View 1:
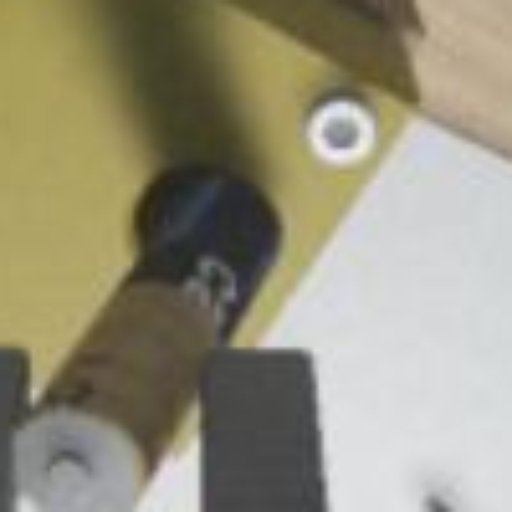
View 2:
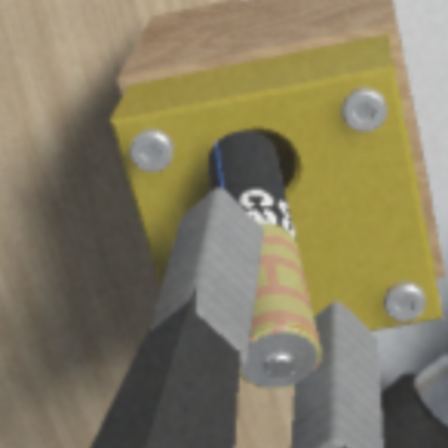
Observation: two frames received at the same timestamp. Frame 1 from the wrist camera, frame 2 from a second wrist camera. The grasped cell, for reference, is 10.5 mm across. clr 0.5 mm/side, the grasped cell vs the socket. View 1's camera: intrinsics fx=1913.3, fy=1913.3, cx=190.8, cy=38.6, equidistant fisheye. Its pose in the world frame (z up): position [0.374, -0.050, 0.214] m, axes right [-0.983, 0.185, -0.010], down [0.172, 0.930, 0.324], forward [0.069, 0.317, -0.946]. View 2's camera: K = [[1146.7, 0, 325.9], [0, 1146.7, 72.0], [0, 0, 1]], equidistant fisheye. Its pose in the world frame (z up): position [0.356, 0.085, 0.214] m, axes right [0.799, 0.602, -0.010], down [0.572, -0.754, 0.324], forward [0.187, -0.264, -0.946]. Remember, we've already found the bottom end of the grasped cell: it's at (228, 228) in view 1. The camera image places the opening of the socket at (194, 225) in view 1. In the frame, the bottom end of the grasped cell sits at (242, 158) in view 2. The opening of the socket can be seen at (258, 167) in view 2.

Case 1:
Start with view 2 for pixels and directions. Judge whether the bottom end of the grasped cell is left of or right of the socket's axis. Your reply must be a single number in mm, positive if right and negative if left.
-2.7
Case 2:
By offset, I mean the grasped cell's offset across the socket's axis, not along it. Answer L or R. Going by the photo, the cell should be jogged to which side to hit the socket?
R
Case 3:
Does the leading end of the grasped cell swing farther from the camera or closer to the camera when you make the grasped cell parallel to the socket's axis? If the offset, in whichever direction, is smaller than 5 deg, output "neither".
farther
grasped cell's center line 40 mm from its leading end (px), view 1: (92, 443)
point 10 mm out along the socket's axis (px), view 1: (193, 272)
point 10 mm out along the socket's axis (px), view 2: (254, 195)
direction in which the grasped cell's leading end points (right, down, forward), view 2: [-0.16, -0.50, 0.85]
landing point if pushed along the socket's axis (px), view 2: (242, 154)
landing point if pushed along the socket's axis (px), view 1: (228, 222)
